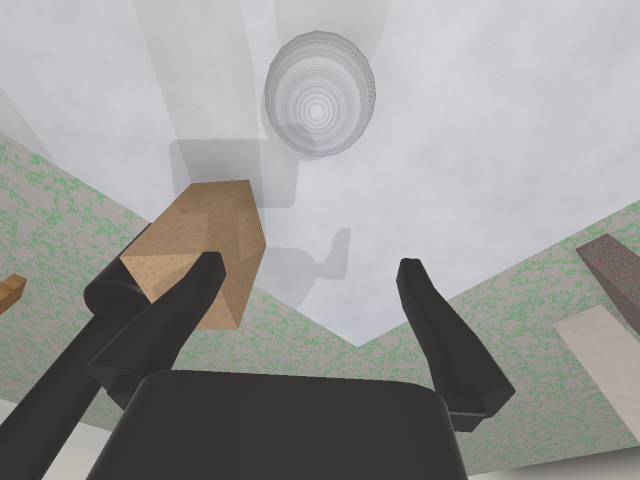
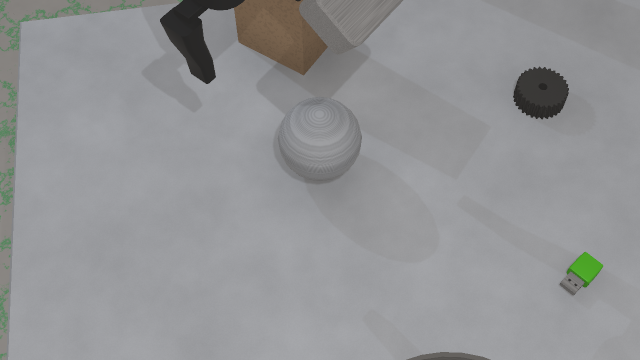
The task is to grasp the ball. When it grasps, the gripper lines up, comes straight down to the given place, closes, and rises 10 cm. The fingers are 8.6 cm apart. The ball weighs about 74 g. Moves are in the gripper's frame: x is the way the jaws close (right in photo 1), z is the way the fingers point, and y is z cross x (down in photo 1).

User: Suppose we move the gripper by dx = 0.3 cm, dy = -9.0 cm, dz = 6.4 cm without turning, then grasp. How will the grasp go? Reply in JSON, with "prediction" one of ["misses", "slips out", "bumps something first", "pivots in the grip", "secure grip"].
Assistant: {"prediction": "slips out"}

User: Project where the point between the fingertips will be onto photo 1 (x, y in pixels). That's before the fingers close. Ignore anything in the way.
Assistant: (323, 38)
